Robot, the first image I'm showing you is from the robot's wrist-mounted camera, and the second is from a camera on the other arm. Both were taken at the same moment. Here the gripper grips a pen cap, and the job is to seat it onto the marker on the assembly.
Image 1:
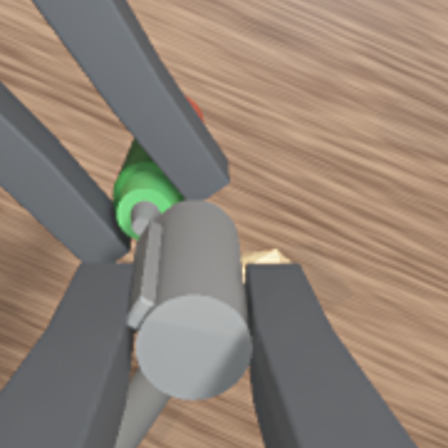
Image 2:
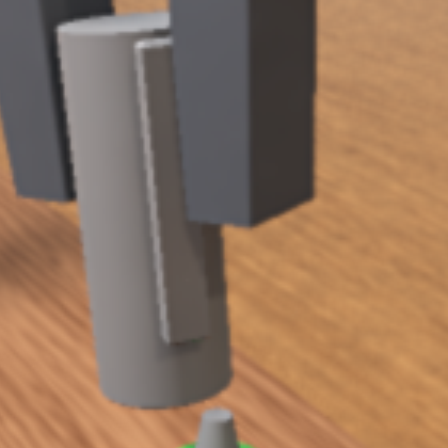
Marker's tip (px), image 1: (141, 226)
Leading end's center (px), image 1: (194, 242)
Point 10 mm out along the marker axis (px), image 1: (135, 246)
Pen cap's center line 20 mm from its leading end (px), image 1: (194, 281)
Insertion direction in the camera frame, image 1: [0.04, -0.37, 0.93]
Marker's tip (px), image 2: (217, 414)
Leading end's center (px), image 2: (166, 382)
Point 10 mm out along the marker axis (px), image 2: (217, 340)
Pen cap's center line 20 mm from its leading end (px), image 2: (152, 235)
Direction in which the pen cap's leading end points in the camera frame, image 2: [0.07, 0.91, 0.40]
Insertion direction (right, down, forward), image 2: [0.00, 0.91, 0.41]
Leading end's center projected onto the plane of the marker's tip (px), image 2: (166, 387)
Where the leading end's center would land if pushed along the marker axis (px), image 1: (194, 240)
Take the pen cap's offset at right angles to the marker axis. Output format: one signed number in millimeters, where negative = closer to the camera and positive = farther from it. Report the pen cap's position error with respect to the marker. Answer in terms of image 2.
9
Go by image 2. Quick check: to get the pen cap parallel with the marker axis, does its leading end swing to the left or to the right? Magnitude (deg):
4° left
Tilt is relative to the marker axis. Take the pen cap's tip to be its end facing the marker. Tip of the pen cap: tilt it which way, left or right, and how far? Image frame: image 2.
4° to the left
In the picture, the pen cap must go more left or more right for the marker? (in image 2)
More right
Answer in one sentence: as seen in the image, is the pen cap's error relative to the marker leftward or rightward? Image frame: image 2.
Its error is leftward.
